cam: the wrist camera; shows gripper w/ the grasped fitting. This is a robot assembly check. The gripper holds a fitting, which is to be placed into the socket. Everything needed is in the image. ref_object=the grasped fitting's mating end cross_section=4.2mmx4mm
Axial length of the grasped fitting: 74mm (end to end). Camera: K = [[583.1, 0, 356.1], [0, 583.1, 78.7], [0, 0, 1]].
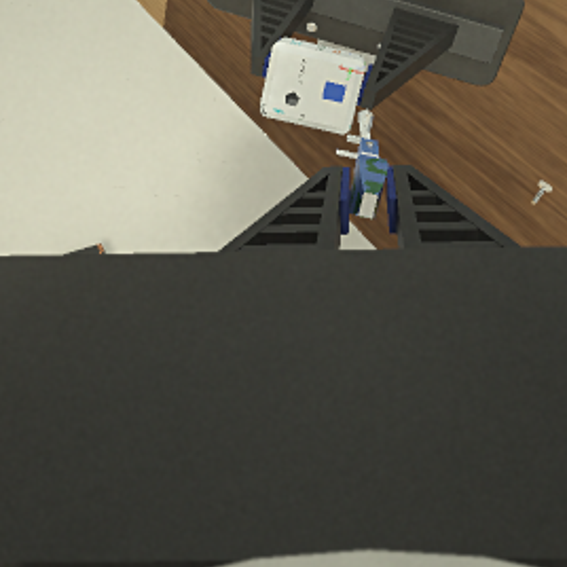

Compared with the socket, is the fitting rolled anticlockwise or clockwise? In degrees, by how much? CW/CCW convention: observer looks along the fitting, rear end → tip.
Can't tell exactly from this view: probably between 24° clockwise and 15° anticlockwise. A closer look or another angle would help.
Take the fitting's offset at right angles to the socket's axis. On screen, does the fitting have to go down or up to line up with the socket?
Up
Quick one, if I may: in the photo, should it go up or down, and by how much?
Up, 5.1 mm
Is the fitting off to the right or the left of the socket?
It's off to the right.
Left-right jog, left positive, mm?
23.4 mm
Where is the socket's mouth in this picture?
(292, 99)
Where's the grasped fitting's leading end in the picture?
(364, 115)
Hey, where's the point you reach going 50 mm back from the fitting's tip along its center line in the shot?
(366, 165)
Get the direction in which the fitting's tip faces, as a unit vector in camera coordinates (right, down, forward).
[0.01, -0.18, 0.98]
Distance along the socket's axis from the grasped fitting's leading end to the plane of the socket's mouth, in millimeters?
Unclear from nearly end-on: roughly 0 to 9 mm. A look from the side would settle it.
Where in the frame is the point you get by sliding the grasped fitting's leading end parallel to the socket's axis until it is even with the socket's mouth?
(364, 114)
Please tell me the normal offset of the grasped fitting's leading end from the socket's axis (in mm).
24.0 mm
